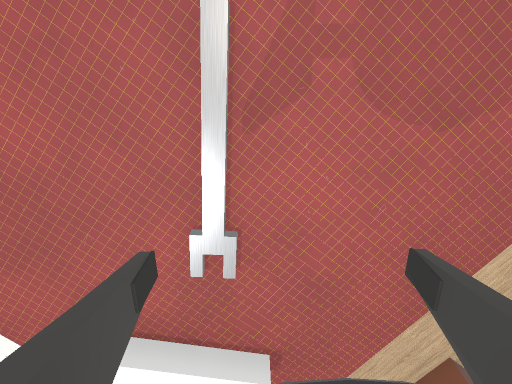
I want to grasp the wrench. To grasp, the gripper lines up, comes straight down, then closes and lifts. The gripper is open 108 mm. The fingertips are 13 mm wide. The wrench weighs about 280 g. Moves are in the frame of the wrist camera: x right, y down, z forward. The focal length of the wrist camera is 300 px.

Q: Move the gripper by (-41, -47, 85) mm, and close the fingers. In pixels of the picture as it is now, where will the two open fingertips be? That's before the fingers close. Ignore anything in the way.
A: (138, 169) and (289, 168)

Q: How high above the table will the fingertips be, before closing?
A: 7 mm

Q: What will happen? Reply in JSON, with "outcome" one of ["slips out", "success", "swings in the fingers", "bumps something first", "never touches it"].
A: {"outcome": "success"}
